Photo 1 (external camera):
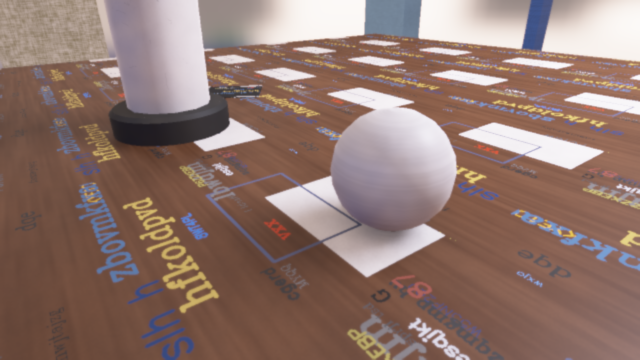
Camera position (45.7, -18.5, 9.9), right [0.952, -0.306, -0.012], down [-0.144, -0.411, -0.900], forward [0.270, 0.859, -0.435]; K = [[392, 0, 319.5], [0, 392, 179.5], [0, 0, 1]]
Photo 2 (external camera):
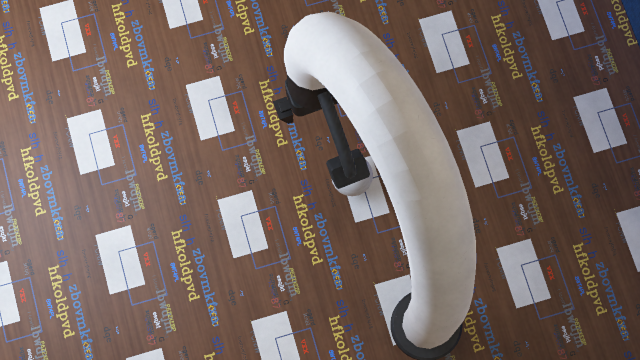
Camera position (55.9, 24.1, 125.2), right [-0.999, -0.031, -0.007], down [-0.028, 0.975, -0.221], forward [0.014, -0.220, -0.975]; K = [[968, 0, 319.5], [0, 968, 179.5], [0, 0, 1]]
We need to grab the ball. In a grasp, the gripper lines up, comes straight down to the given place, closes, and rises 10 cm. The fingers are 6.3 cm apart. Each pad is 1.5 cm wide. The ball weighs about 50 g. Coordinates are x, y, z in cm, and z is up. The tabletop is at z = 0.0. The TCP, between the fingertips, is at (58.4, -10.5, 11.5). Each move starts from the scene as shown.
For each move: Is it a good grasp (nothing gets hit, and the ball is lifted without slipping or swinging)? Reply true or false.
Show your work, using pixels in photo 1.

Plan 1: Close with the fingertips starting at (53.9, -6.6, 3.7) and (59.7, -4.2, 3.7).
Open fingertips: (428, 168) and (508, 132)
Their height above the table: 3.7 cm
Way in: a finger hits the ball at (416, 135).
Answer: false

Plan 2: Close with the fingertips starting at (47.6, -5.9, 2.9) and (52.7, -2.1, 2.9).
Open fingertips: (267, 204) and (354, 151)
Their height above the table: 2.9 cm
Way in: a finger hits the ball at (370, 113).
Answer: false
